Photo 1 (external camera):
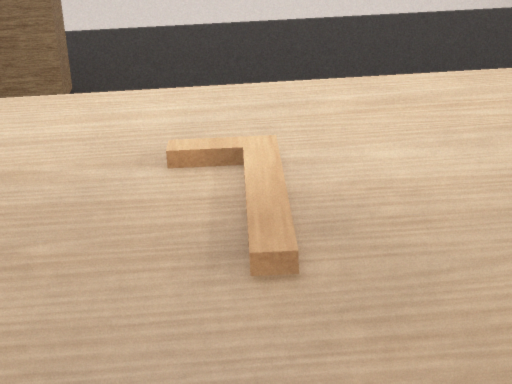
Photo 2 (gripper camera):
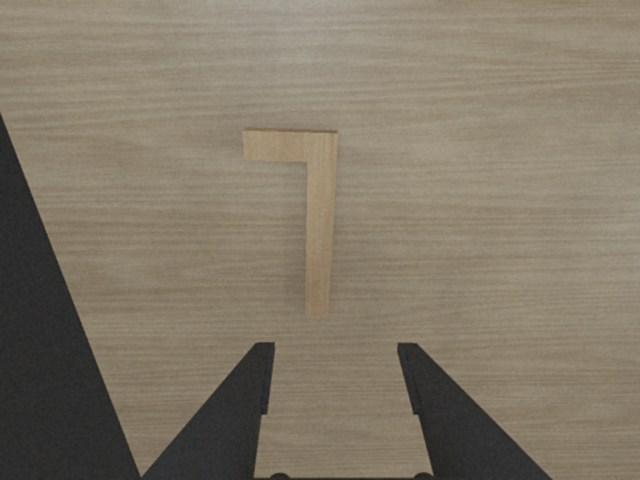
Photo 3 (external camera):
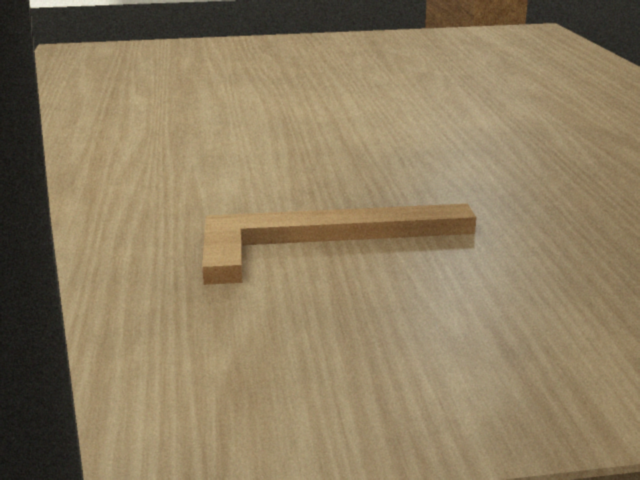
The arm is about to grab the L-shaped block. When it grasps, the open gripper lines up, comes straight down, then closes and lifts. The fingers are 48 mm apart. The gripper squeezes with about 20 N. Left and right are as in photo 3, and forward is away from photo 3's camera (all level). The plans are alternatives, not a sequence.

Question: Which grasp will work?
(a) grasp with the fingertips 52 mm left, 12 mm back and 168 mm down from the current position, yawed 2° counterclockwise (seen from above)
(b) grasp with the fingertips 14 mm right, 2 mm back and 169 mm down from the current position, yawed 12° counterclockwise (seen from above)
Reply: (b)

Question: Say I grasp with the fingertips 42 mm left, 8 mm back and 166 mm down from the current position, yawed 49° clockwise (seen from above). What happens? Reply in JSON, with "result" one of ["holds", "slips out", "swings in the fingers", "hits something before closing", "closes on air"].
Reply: {"result": "slips out"}

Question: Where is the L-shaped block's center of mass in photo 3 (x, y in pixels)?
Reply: (316, 231)

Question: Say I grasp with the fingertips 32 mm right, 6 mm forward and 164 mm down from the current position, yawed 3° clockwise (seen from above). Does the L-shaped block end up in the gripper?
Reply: Yes

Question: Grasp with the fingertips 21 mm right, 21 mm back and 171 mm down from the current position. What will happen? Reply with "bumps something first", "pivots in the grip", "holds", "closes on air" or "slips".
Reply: bumps something first

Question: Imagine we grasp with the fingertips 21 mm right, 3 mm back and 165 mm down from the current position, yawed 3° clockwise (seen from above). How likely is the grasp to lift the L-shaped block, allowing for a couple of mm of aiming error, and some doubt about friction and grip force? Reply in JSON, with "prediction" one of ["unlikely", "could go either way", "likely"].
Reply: {"prediction": "likely"}

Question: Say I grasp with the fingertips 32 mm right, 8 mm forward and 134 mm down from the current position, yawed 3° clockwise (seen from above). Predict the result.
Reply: The fingers miss it, and close on air.

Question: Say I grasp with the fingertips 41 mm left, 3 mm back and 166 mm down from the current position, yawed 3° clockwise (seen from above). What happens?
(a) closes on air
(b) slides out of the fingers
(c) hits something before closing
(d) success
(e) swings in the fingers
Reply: c

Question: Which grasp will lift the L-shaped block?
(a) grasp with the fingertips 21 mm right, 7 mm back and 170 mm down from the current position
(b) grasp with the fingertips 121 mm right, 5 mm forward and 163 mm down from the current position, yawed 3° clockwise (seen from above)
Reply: (a)

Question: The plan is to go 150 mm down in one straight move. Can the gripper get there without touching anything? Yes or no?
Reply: Yes
